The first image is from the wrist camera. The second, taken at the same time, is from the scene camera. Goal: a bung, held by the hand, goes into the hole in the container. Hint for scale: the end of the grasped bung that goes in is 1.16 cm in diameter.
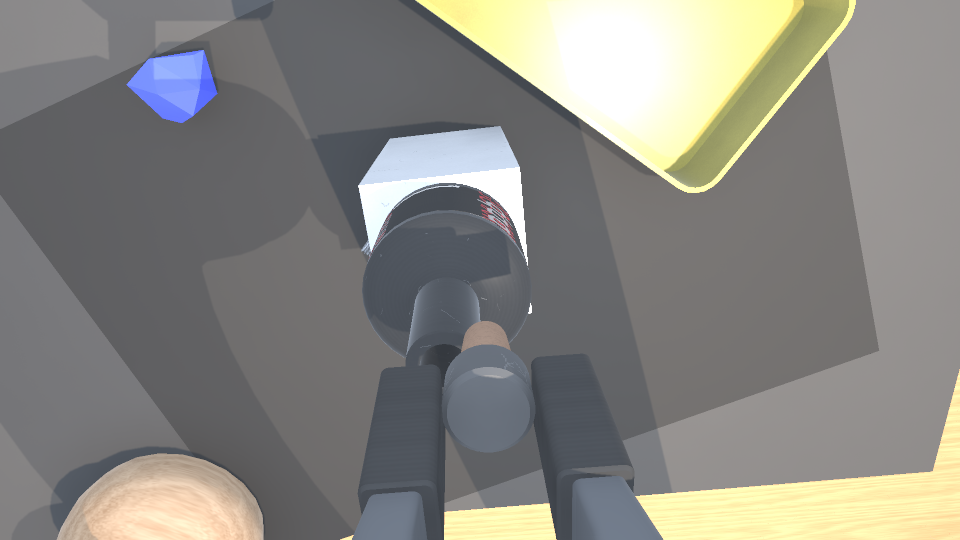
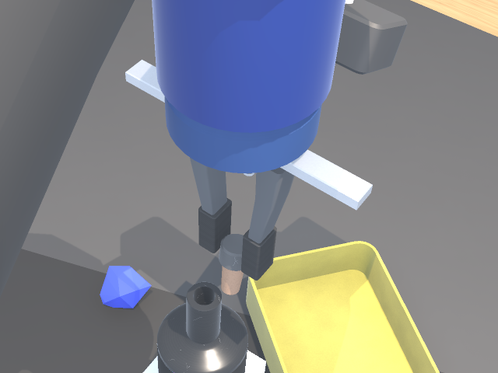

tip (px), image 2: (230, 287)
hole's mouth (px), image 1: (444, 365)
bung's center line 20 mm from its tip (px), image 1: (487, 380)

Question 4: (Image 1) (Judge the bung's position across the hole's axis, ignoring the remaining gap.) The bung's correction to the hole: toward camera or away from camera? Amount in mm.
Away from camera, 9.7 mm.

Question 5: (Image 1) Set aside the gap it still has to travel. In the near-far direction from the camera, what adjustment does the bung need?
Move it farther from the camera.
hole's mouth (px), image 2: (204, 295)
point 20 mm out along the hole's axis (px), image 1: (442, 415)
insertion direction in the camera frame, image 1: [-0.03, -0.37, 0.93]
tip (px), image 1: (485, 341)
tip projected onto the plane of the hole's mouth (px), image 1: (484, 329)

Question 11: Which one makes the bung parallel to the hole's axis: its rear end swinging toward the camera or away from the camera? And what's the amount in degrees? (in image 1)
7.0° away

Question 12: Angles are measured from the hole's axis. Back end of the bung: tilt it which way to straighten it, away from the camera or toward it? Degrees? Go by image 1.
Away from the camera, 7.0°
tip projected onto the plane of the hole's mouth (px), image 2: (229, 294)
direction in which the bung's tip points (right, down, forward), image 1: [-0.01, -0.25, 0.97]
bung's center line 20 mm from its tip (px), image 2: (234, 261)
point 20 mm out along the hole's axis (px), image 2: (204, 273)

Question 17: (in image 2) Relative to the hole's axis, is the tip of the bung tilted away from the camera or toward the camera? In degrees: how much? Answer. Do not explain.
6.4° toward

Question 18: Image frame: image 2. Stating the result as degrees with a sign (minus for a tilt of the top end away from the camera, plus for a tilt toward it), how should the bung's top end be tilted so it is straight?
+6.4°

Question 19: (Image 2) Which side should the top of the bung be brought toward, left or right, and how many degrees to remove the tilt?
Left, 3.1°

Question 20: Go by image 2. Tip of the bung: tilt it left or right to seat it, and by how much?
Right by 3.1°
